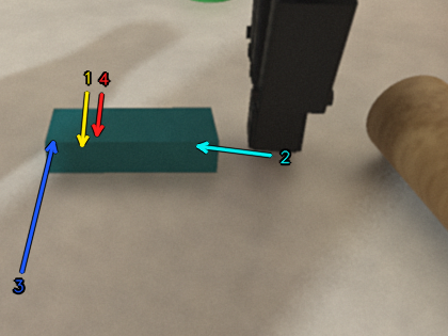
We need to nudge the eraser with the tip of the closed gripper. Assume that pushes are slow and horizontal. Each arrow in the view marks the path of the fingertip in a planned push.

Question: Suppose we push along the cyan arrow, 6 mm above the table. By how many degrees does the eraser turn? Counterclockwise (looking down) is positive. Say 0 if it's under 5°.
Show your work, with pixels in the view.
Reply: The push goes from (270, 155) to (198, 146).
In the view, it goes mostly left.
The center of mass is at (132, 139).
The push's line passes through the center of mass.
Pushing left, through the center of mass, slides it with almost no turn.
Answer: 0
